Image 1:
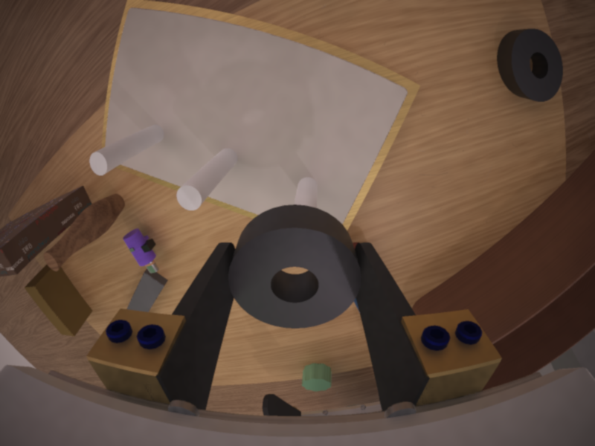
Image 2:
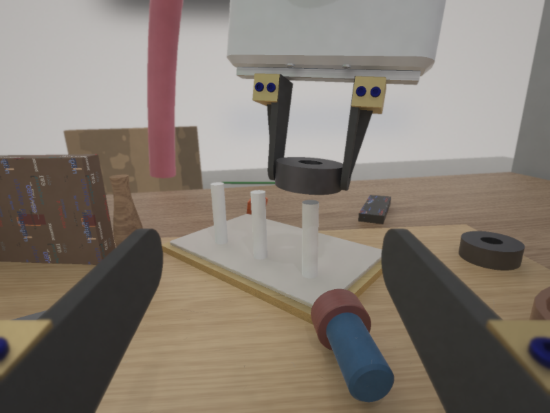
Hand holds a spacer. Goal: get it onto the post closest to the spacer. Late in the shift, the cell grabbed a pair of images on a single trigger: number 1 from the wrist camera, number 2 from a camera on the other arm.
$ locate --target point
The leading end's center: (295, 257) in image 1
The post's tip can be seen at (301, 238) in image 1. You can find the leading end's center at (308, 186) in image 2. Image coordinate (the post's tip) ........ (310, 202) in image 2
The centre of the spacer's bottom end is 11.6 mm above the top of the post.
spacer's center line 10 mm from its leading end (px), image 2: (309, 171)
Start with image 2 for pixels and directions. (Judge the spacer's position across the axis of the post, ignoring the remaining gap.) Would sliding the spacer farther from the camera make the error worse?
No
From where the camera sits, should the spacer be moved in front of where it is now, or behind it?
behind
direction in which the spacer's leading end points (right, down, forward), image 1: [0.00, -0.48, 0.87]
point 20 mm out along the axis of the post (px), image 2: (310, 173)
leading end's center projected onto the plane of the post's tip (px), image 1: (297, 240)
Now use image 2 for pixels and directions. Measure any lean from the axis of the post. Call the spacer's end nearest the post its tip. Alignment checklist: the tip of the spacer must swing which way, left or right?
right
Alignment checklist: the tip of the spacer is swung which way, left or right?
left
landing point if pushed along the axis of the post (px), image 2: (307, 202)
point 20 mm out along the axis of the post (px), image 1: (297, 269)
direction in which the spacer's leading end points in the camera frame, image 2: [-0.06, 0.95, 0.30]
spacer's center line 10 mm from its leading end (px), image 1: (294, 274)
